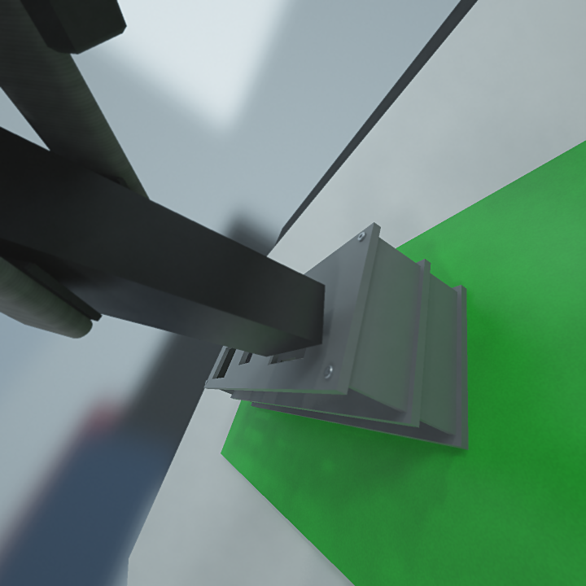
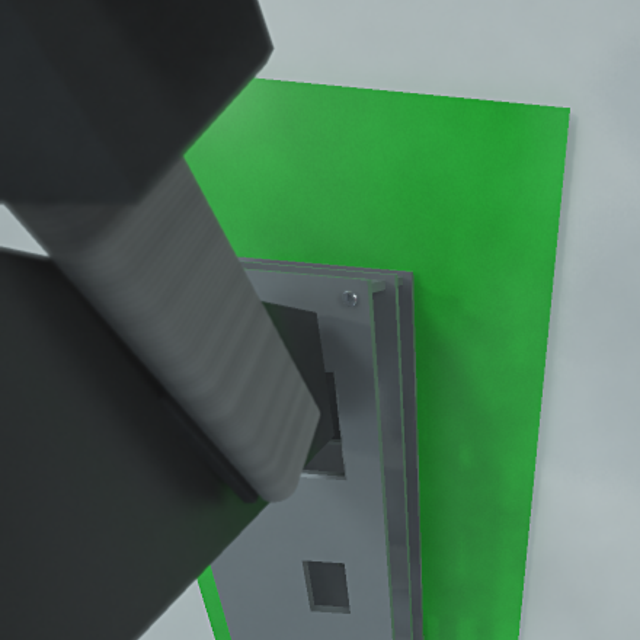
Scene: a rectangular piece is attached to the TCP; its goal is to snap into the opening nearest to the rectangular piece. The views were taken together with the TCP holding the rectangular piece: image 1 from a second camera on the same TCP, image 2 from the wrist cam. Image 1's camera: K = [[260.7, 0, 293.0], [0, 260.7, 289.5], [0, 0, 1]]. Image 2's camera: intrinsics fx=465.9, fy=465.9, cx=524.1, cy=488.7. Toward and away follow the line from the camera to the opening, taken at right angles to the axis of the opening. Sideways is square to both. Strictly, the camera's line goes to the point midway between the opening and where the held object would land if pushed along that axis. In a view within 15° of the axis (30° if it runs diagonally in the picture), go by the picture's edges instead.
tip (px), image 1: [295, 324]
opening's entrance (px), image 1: [291, 337]
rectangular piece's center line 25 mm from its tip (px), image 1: [244, 306]
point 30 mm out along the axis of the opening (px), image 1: [237, 310]
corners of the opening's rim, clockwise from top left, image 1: [283, 323], [317, 306], [302, 356], [268, 363]
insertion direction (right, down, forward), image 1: [0.84, 0.47, 0.28]
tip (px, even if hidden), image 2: [286, 377]
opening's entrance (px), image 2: [303, 425]
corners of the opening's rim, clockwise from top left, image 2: [257, 367], [332, 373], [344, 477], [276, 472]
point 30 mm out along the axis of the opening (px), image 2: [257, 460]
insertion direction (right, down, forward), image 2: [0.01, -0.46, 0.89]
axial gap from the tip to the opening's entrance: 7.4 mm
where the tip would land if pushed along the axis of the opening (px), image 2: [296, 371]
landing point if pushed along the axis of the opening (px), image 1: [309, 331]
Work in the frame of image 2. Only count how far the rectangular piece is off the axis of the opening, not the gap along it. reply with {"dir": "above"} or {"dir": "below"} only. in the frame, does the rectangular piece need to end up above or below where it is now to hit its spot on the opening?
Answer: {"dir": "below"}
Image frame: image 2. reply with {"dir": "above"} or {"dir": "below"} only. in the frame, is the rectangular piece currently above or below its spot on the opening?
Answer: {"dir": "above"}
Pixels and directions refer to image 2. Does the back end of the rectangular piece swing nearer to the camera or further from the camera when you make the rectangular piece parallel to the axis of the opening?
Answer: further
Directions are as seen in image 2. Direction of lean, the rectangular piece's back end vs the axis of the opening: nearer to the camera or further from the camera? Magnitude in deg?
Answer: 15° nearer
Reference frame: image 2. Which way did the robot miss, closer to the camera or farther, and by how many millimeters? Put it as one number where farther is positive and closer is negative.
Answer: -10.9 mm
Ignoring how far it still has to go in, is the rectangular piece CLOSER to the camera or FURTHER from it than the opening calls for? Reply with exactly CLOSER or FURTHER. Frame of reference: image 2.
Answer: CLOSER
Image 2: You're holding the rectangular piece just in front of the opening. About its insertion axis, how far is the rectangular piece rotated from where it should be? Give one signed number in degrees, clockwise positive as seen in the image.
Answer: -4°
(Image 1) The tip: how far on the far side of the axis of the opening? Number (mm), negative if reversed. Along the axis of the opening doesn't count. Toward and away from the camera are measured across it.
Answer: -17.5
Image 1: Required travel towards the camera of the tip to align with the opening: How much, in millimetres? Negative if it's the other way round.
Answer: -17.5
